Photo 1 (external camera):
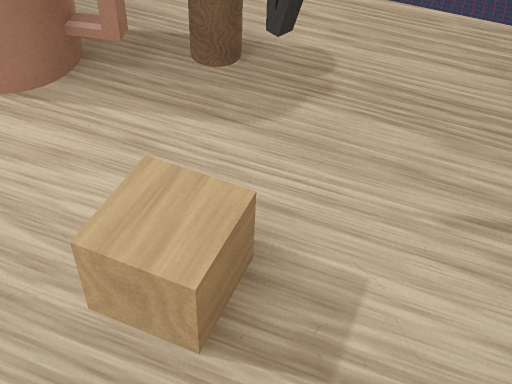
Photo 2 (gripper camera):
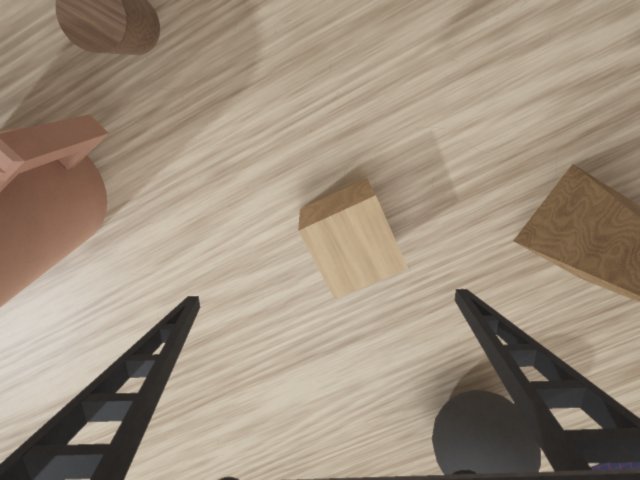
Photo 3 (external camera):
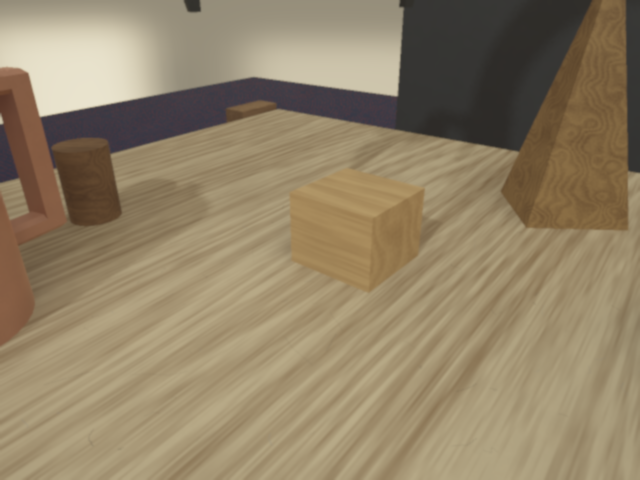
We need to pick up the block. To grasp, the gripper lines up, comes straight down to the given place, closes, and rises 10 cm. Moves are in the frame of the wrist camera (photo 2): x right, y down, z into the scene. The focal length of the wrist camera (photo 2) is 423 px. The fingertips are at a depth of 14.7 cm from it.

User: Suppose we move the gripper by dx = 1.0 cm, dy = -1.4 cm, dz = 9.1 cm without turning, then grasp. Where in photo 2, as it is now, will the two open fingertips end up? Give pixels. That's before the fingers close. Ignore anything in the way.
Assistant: [262, 253] and [420, 249]

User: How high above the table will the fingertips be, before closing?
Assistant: 2.2 cm

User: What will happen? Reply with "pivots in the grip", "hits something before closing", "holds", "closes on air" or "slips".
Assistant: holds
